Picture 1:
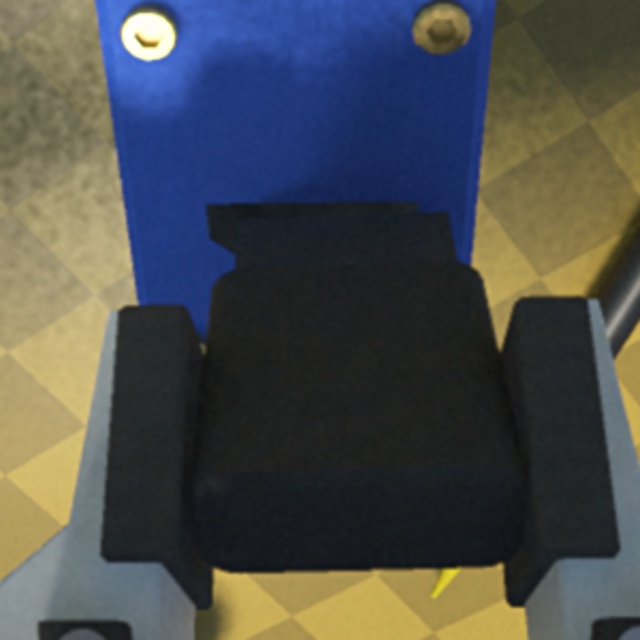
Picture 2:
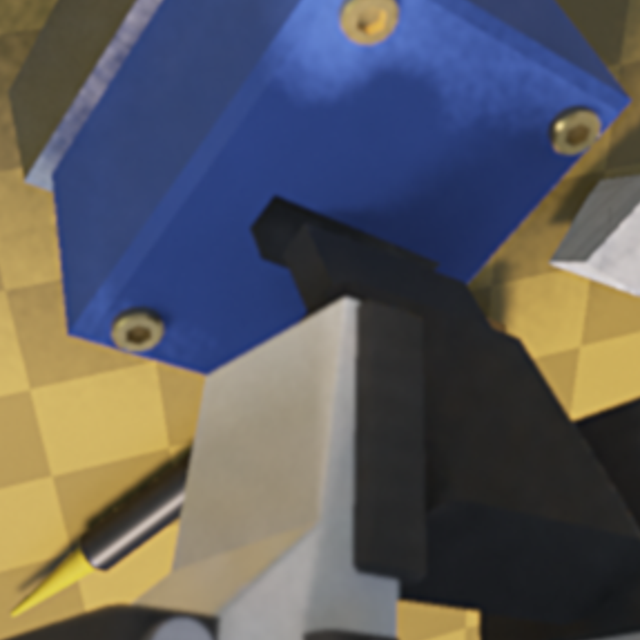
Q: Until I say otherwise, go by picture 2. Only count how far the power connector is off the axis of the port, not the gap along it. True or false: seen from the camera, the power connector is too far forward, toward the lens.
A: False
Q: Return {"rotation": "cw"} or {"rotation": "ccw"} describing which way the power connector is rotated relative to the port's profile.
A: {"rotation": "ccw"}
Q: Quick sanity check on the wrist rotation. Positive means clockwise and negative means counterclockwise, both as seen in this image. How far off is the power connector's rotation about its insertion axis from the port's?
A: -2°
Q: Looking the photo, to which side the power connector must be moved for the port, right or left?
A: Left
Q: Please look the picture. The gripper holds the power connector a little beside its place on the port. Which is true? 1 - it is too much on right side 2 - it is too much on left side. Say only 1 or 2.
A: 1
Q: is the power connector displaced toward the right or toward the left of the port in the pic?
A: toward the right
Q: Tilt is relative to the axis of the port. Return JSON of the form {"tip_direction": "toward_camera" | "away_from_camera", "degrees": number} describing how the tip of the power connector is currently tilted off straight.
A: {"tip_direction": "away_from_camera", "degrees": 2}
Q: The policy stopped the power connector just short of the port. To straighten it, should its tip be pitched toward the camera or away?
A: Its tip should be pitched toward the camera.
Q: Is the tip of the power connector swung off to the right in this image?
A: No.
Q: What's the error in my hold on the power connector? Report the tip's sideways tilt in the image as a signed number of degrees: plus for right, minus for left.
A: -4°
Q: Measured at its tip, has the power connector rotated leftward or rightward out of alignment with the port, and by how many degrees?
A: Leftward, 4°
